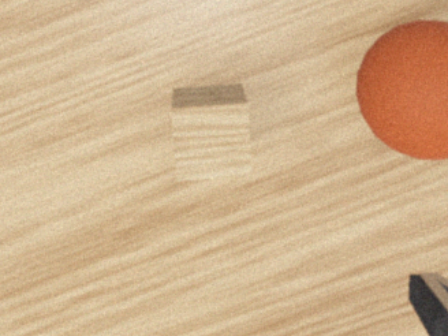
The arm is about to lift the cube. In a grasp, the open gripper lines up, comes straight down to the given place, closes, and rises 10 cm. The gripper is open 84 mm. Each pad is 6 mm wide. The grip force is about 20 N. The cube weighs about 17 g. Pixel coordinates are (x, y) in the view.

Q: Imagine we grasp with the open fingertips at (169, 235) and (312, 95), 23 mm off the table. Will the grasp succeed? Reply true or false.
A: false
